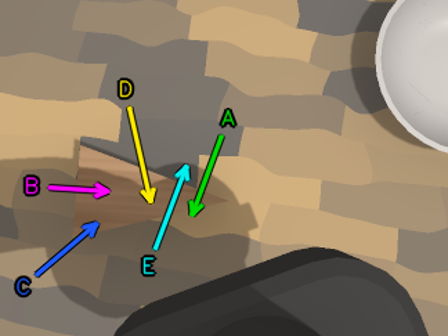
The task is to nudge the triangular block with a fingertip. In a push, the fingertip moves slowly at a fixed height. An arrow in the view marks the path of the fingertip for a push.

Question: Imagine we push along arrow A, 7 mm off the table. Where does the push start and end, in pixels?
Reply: From (221, 136) to (192, 214)

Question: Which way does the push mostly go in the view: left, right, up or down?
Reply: down

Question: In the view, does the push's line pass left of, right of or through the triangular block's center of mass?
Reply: Right of it

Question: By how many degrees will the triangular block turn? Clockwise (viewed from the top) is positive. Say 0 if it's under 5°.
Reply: 28
